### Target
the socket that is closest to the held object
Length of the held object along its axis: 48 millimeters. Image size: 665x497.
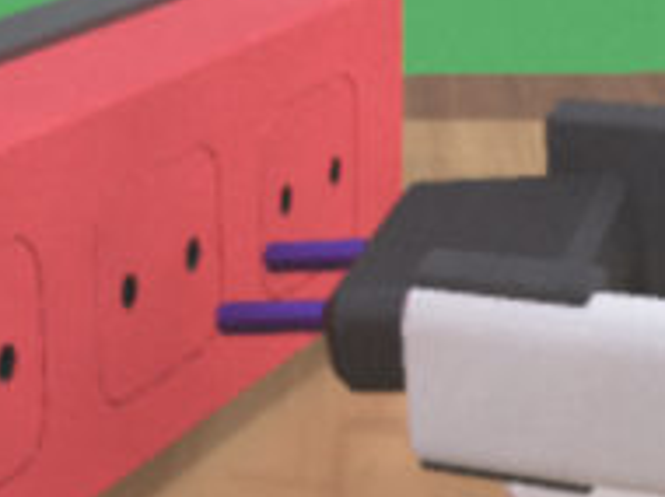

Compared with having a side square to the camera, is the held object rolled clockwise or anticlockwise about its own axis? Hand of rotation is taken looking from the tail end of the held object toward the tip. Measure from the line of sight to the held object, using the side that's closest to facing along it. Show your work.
Across its tip, its midline runs from (241, 273) to (247, 302)
Square to the camera, that would run from (243, 272) to (244, 303)
So it's rolled about 24° anticlockwise
Answer: anticlockwise

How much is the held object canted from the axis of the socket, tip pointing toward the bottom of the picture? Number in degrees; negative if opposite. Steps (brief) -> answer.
Tip at (244, 288)
30 mm back along its center line: (465, 280)
If it were straight, that would be at (461, 314)
The difference has a component of 34.1 px toward the top of the picture
At about 7.97 px/mm, that's 34.1 / 7.97 = 4.3 mm
Its tail end leans asin(4.3 / 30) = 8° that way, so its tip points toward the bottom of the picture
Answer: 8

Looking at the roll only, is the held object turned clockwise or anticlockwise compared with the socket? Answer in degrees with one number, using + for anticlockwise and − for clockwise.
9
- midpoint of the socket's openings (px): (161, 272)
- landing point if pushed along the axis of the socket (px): (153, 277)
